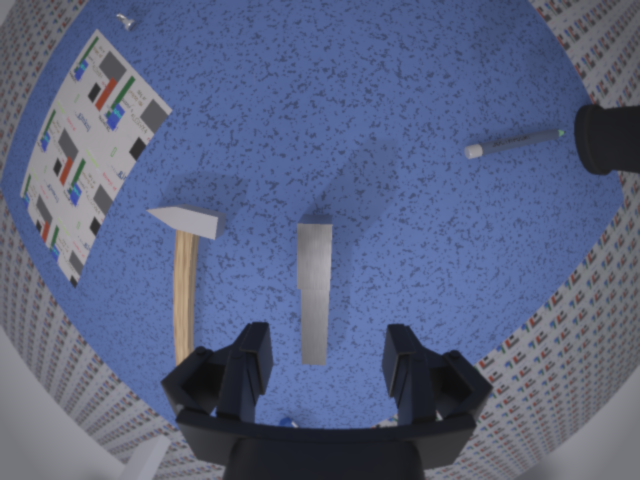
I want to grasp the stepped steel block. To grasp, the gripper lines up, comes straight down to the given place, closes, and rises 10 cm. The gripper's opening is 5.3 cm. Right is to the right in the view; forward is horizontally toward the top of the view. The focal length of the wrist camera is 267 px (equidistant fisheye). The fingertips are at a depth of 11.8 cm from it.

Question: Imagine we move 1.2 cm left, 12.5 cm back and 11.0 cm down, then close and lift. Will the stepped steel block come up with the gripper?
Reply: No

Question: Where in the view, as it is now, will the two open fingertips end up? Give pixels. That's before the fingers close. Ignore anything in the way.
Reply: (290, 375) and (340, 376)

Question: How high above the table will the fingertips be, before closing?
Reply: 1.9 cm

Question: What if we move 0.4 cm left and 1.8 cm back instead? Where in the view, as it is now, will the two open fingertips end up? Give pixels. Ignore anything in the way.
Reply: (267, 371) and (371, 374)

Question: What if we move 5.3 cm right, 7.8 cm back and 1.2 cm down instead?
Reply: (366, 422) and (439, 414)

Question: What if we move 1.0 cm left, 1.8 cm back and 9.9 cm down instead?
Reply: (285, 290) and (348, 292)

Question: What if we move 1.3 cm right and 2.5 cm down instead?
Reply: (303, 319) and (398, 319)

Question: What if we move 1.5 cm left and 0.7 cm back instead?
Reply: (244, 353) and (352, 358)

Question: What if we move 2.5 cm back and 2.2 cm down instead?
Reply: (282, 356) and (372, 357)

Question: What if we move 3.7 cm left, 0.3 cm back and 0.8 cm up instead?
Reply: (196, 351) and (304, 362)

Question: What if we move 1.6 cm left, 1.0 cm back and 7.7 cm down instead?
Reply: (271, 293) and (342, 294)
